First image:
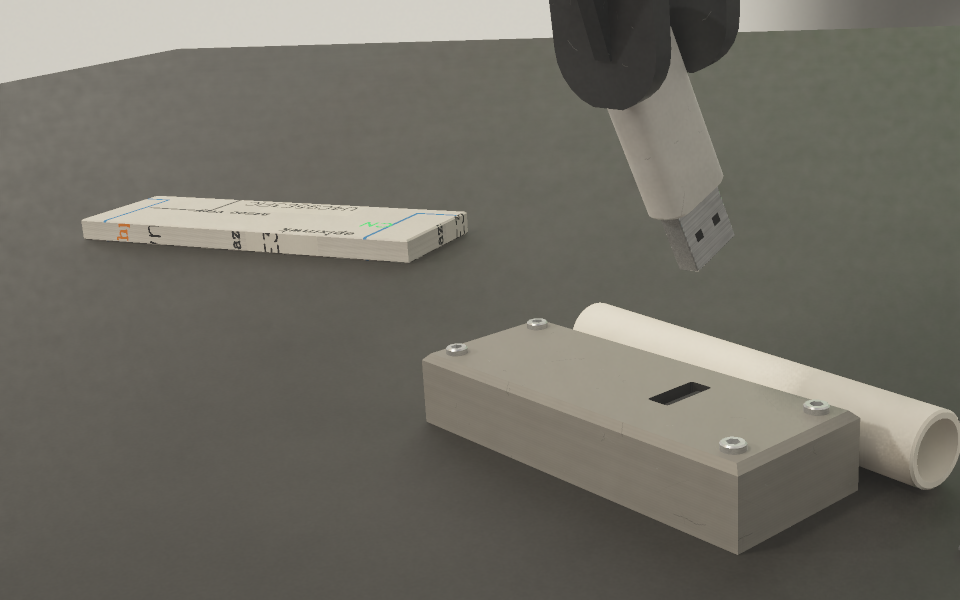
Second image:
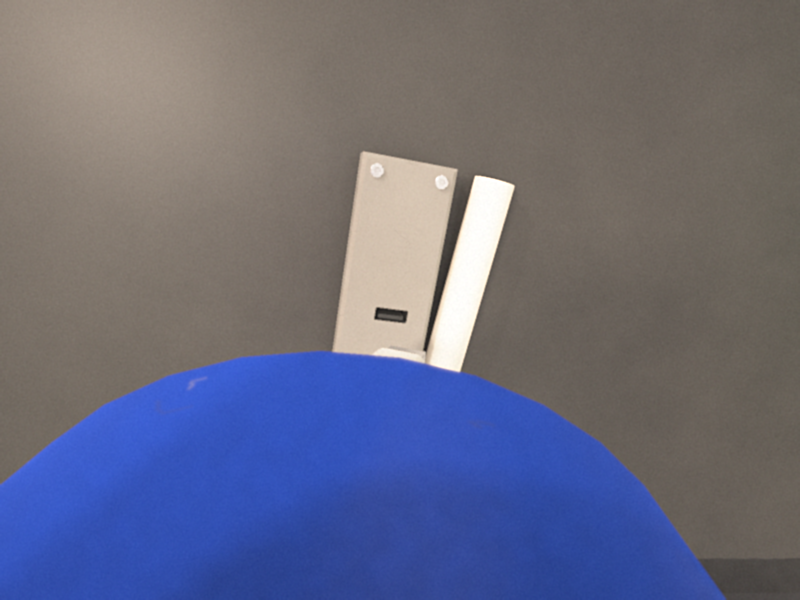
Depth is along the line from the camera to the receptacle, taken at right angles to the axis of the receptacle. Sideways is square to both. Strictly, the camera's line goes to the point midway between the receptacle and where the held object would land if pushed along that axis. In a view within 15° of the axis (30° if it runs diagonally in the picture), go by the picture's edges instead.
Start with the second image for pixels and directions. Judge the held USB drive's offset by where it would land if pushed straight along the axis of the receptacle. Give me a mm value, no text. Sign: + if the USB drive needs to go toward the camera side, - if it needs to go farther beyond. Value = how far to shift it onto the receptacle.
5.5
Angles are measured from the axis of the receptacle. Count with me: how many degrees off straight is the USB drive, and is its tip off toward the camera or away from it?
16 degrees, away from the camera.
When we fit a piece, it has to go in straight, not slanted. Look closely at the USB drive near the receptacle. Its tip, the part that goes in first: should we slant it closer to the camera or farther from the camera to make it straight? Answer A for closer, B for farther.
A
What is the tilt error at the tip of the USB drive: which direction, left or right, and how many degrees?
Right, 17°
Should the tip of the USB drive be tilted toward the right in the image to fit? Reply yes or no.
no
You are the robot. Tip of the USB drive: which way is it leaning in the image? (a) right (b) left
a
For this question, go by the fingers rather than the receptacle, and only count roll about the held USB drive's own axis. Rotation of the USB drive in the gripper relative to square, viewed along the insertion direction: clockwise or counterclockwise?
Clockwise
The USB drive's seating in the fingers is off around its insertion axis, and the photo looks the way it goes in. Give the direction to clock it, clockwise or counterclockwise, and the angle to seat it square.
counterclockwise, 8°
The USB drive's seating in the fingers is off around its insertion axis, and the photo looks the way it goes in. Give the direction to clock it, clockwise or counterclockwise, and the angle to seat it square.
counterclockwise, 8°
